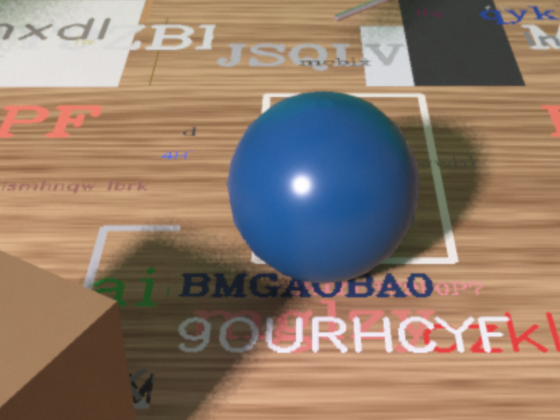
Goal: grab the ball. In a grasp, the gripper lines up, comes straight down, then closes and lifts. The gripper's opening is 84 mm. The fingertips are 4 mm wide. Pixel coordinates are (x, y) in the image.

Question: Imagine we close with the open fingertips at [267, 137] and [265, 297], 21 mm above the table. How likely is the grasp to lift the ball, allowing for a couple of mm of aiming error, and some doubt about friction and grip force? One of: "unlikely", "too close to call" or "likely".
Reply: too close to call
